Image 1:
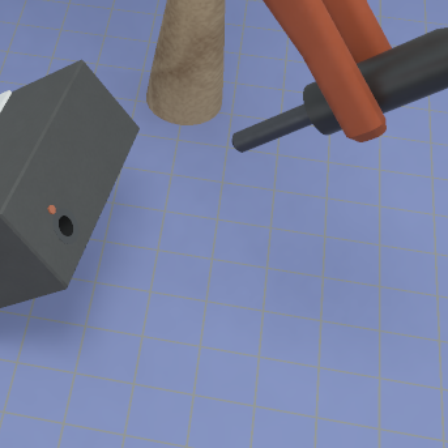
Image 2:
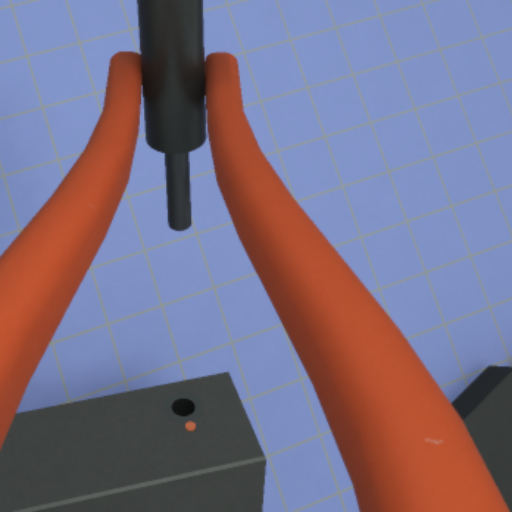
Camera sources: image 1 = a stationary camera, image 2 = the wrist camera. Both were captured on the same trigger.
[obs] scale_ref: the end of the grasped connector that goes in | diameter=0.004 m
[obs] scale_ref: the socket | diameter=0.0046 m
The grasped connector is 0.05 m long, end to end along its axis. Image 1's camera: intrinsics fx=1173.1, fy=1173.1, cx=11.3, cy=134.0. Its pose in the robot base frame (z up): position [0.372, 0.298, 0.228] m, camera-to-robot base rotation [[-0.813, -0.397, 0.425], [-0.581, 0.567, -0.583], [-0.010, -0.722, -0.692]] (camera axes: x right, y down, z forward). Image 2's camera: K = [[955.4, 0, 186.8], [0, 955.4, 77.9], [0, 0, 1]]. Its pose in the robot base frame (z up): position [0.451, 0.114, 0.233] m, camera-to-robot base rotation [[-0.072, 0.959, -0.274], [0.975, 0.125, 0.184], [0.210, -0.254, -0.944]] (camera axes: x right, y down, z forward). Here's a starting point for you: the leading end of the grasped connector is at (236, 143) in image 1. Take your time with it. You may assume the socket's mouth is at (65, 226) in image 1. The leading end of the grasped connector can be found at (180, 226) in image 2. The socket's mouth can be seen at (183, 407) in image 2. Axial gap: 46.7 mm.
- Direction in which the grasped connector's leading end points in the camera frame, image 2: [0.03, 0.87, 0.49]

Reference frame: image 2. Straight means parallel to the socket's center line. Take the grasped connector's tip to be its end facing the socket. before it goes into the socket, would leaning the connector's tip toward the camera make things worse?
no
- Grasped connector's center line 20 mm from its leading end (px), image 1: (328, 105)
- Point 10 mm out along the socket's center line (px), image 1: (100, 214)
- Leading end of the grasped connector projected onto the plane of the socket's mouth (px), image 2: (177, 424)

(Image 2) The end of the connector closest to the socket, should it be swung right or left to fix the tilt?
It should be swung left.

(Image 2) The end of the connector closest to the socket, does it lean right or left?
It leans right.
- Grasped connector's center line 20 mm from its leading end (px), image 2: (175, 126)

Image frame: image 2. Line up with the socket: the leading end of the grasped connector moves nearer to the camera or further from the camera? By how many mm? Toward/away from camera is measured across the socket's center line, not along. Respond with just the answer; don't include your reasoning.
4.2 mm further

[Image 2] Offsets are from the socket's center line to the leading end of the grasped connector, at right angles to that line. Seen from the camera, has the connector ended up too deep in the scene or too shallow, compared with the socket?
Too shallow

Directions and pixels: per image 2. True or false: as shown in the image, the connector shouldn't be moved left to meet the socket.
True

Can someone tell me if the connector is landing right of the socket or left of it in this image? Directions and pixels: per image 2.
It's landing left of it.
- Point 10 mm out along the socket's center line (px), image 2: (184, 369)
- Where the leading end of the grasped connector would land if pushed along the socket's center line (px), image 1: (58, 206)

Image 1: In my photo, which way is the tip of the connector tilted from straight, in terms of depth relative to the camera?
Toward the camera

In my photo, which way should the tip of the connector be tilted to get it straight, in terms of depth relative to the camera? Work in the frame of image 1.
Away from the camera
